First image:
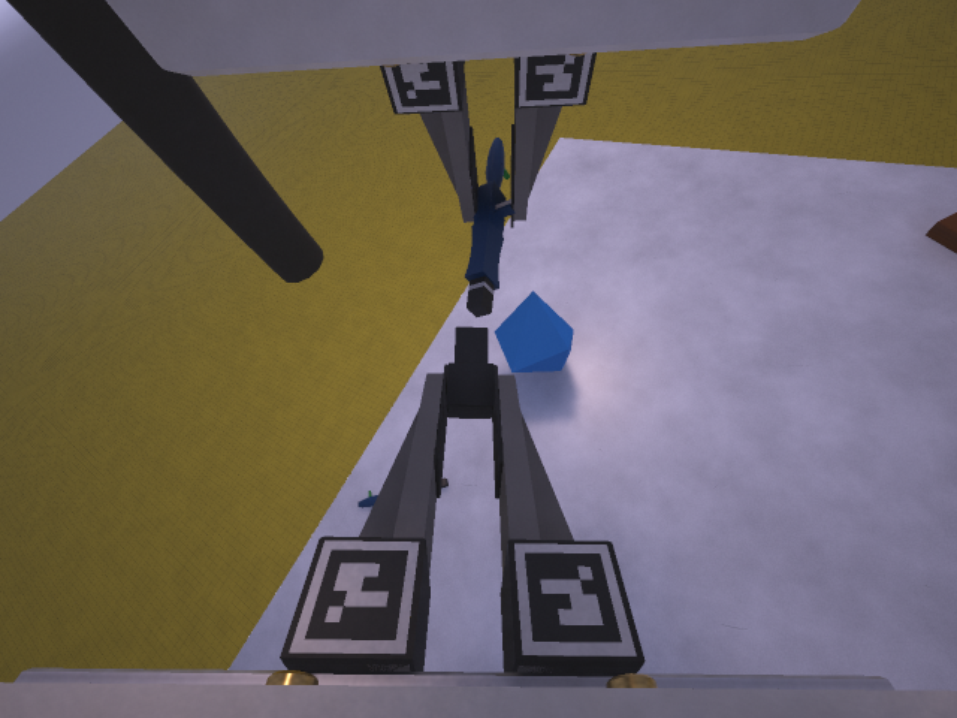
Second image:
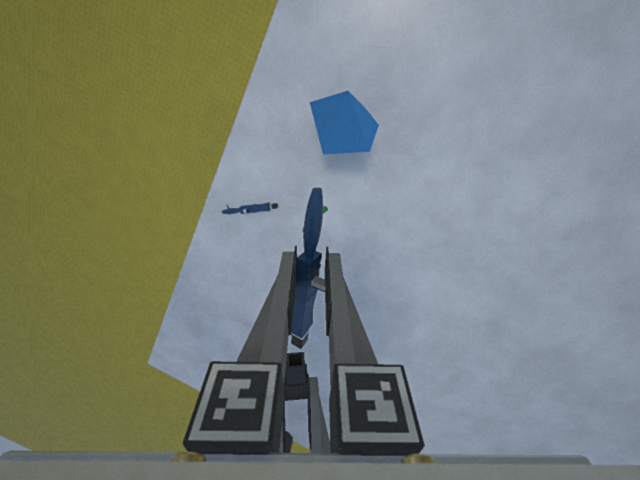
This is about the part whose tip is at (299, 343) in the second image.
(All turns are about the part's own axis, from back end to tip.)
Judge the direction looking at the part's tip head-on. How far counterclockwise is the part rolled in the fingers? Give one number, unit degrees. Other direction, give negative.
29
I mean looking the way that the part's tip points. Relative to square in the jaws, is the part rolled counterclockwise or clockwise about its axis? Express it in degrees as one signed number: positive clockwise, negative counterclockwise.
29
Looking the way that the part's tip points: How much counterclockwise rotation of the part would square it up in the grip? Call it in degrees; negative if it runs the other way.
29
